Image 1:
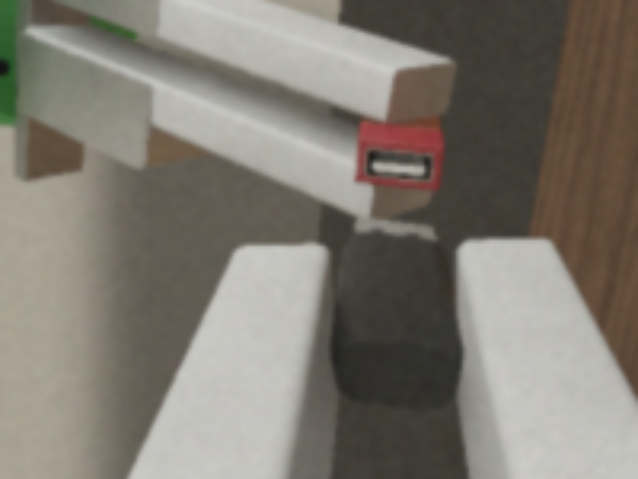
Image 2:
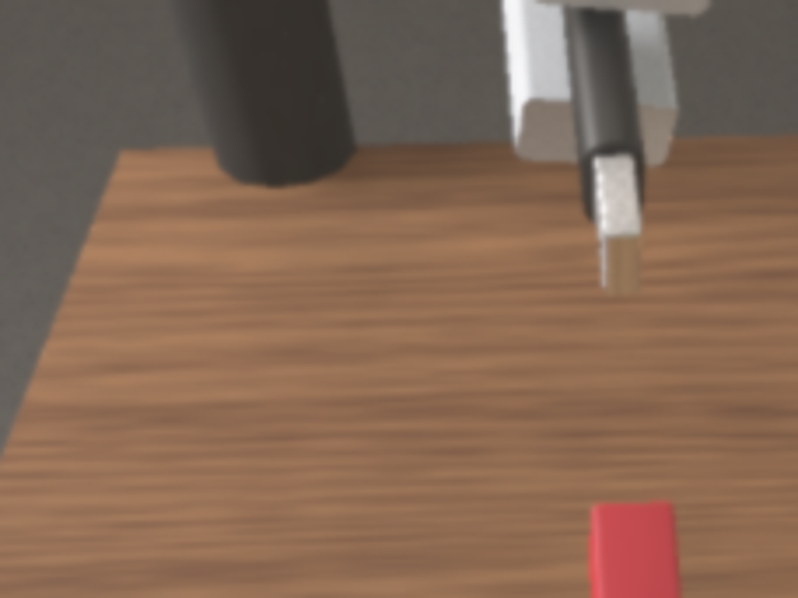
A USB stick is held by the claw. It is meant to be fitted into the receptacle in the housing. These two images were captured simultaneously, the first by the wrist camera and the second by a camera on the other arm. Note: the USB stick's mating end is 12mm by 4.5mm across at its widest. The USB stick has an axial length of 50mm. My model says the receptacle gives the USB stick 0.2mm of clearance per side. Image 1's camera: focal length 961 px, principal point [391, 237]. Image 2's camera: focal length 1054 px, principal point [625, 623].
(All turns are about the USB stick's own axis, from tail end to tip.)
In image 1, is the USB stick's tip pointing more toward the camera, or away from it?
Away
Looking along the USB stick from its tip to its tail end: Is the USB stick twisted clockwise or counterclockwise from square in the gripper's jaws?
Counterclockwise
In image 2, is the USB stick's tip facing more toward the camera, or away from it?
Toward
